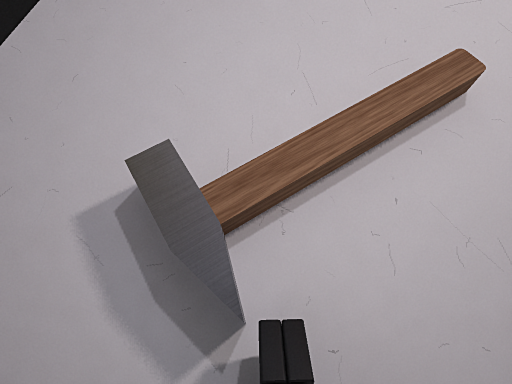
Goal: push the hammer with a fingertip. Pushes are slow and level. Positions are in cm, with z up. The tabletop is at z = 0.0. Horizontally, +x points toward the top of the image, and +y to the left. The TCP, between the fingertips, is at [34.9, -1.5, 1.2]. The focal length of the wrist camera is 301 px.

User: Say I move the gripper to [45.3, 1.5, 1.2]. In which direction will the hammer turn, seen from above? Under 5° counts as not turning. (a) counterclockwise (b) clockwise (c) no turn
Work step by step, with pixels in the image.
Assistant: The push goes from [280, 334] to [222, 138].
In the image, it goes mostly up.
The center of mass is at [208, 206].
The push's line passes right of the center of mass.
Pushing up, right of the center of mass, turns it counterclockwise.
Answer: a

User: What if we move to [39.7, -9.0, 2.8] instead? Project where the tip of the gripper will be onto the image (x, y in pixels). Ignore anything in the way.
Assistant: [441, 218]

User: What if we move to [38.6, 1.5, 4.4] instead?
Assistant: [206, 232]
